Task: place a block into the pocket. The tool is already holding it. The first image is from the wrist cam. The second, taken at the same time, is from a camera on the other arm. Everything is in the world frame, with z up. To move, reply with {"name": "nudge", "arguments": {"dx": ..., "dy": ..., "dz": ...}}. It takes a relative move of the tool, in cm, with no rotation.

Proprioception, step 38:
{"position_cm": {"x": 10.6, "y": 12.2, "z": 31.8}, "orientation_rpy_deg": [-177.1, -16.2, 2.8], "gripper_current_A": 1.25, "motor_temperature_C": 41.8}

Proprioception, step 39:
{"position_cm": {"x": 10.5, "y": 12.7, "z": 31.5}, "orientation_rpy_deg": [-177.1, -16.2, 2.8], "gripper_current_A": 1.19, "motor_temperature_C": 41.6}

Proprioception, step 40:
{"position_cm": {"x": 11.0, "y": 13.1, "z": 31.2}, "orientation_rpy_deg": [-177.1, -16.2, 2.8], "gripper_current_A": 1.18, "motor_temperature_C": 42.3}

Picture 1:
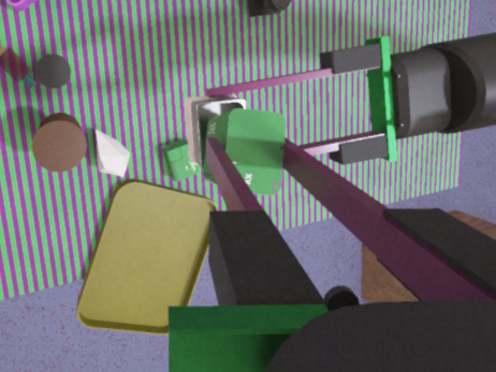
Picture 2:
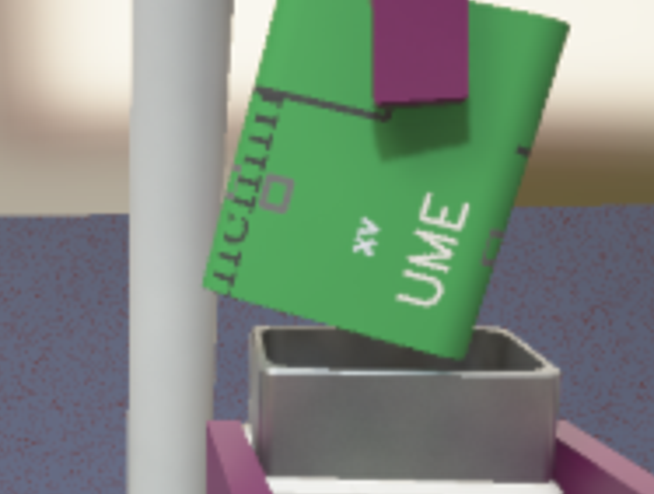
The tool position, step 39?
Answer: {"x": 10.5, "y": 12.7, "z": 31.5}

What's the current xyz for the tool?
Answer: {"x": 11.0, "y": 13.1, "z": 31.2}

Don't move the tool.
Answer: {"name": "nudge", "arguments": {"dx": 0.0, "dy": 0.0, "dz": 0.0}}
